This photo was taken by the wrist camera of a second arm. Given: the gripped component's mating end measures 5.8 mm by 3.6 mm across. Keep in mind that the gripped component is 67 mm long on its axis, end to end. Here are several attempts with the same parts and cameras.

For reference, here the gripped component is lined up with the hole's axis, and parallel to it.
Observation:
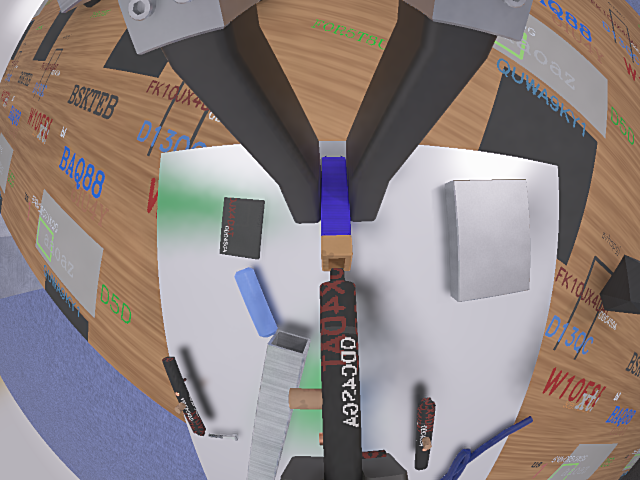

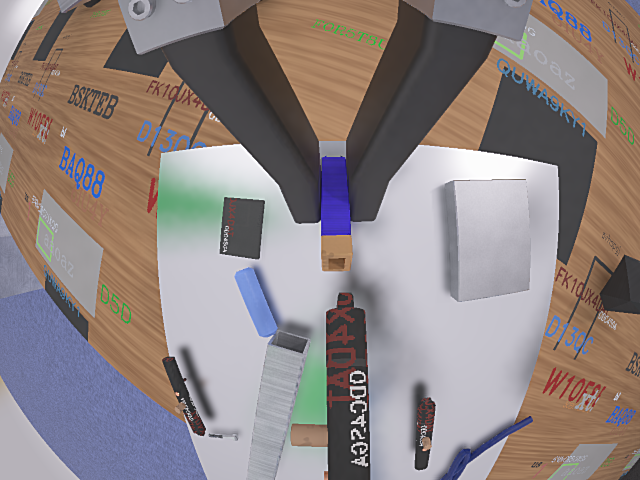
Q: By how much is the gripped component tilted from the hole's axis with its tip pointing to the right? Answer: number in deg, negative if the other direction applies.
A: 0.7
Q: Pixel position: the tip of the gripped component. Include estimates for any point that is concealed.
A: [344, 296]

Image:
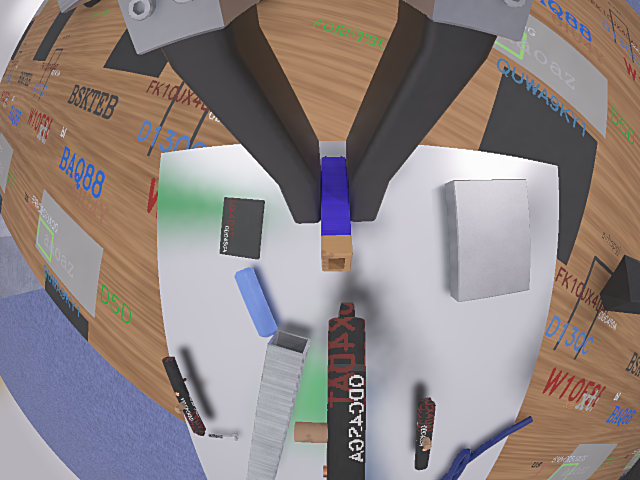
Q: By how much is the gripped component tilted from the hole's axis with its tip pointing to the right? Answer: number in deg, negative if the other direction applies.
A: 2.1
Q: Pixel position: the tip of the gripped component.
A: [346, 305]

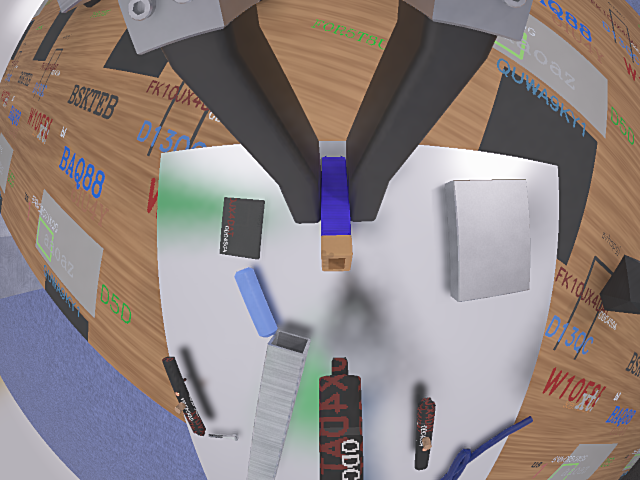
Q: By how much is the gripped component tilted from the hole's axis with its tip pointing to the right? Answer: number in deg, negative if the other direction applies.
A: 0.7
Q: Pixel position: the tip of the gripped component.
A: [339, 360]

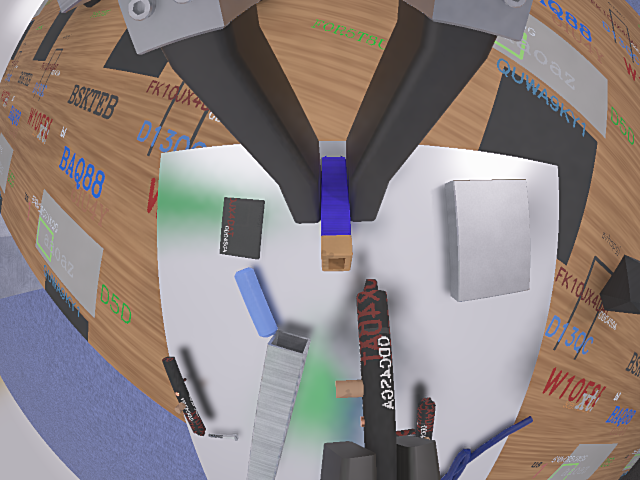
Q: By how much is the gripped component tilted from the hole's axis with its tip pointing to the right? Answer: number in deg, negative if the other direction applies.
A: 0.0
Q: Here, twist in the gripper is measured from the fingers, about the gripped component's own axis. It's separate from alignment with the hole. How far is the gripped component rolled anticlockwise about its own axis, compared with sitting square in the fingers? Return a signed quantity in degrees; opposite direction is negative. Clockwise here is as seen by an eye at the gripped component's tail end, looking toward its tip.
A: 15.5
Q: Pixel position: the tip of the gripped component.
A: [369, 281]

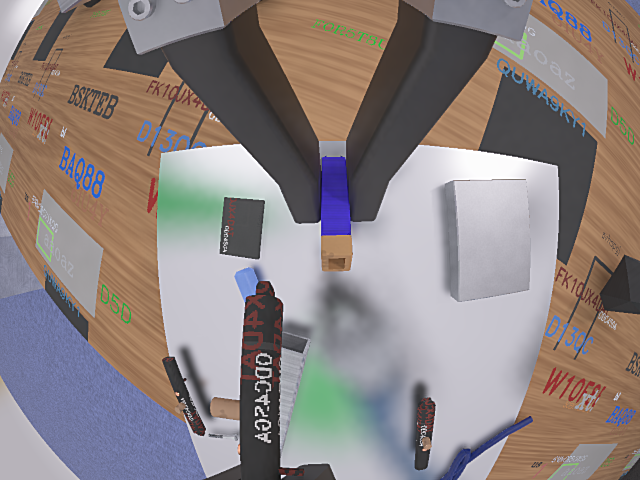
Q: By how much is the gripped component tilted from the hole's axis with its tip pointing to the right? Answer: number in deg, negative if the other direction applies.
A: 0.0
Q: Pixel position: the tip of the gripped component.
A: [266, 284]
